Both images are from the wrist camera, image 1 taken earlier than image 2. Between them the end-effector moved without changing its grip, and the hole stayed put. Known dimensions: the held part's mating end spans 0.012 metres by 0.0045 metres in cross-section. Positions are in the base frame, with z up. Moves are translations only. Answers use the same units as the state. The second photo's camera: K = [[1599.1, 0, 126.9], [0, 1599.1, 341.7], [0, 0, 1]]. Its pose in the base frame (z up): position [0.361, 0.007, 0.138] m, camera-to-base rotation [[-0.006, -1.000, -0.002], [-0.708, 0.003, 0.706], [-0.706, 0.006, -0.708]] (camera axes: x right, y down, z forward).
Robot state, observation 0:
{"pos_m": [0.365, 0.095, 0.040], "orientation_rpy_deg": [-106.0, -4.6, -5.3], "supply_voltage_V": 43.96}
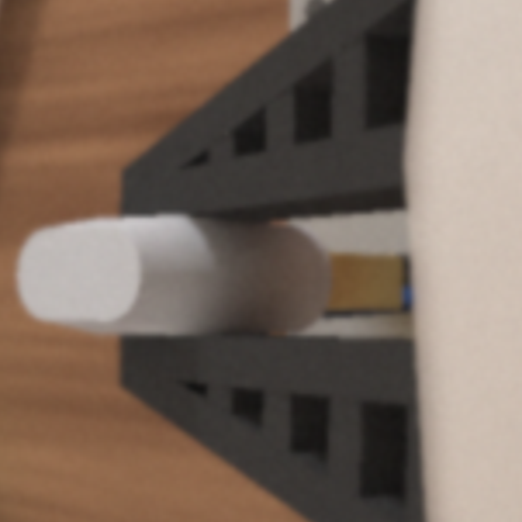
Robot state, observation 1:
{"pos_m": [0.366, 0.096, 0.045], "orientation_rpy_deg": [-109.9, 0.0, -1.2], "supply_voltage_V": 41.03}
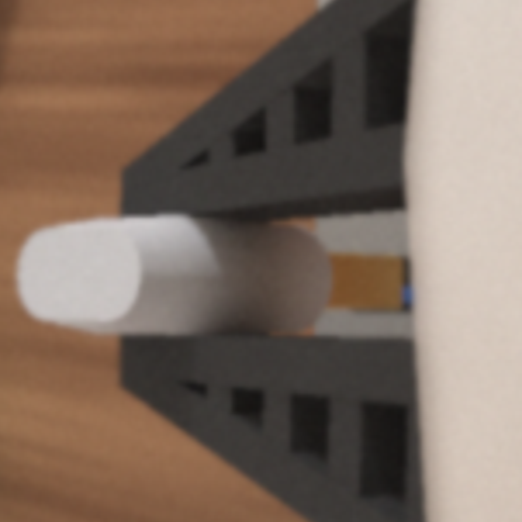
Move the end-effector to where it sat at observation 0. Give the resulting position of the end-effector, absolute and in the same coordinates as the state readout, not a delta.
[0.365, 0.095, 0.040]
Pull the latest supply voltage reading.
41.03 V
